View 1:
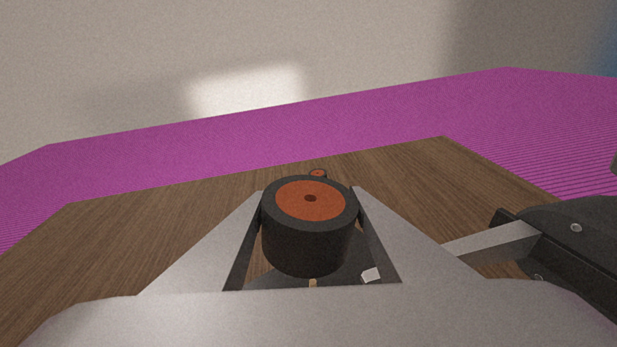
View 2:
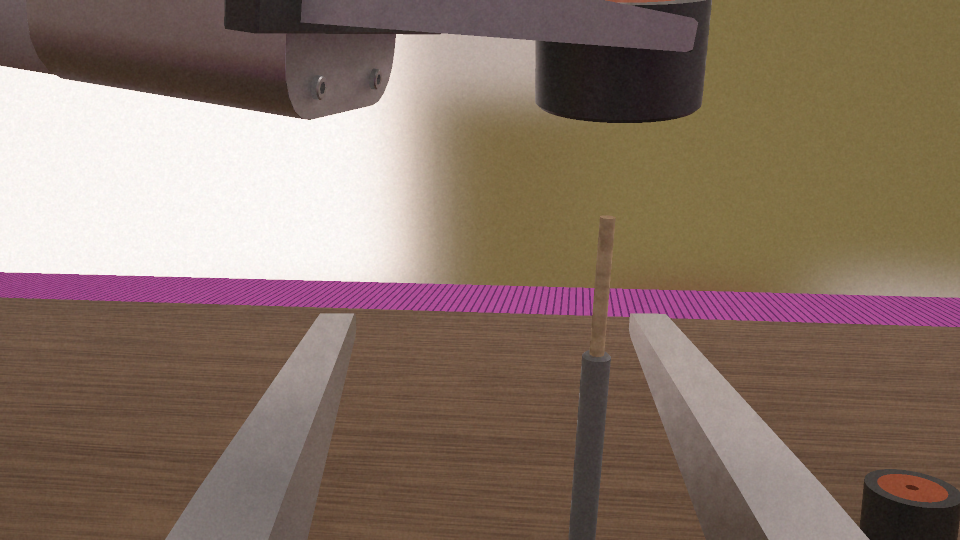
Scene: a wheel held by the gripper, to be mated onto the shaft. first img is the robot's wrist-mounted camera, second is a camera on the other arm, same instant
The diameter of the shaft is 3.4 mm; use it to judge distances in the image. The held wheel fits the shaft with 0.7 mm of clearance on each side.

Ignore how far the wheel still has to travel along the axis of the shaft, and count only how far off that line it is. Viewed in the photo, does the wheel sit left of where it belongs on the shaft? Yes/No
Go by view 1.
Yes
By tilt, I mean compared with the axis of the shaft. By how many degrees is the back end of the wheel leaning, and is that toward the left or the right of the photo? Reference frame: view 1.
8°, toward the right.
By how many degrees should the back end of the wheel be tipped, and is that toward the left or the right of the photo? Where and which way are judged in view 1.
8°, toward the left.
